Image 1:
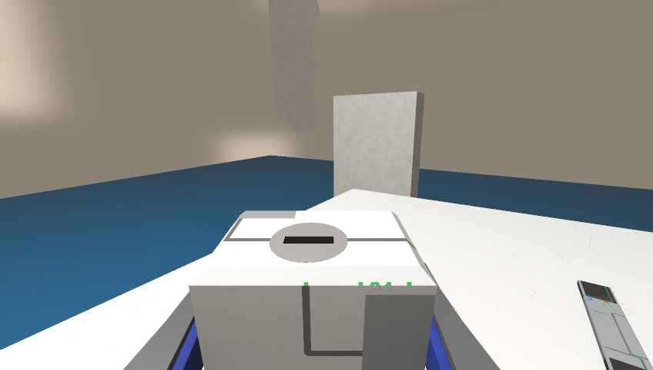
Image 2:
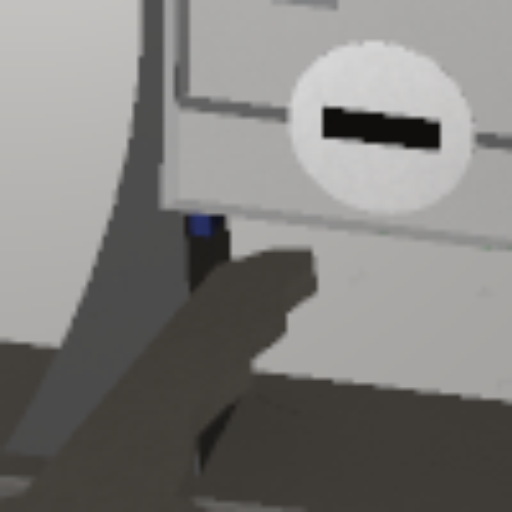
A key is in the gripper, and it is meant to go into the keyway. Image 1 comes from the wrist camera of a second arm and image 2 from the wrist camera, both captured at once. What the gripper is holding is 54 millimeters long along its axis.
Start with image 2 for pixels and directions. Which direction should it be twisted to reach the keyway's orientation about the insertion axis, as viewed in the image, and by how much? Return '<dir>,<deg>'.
clockwise,8
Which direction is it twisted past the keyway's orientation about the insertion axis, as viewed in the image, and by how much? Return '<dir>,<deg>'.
counterclockwise,8
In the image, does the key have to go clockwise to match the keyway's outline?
Yes.
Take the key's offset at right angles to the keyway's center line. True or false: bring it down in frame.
False
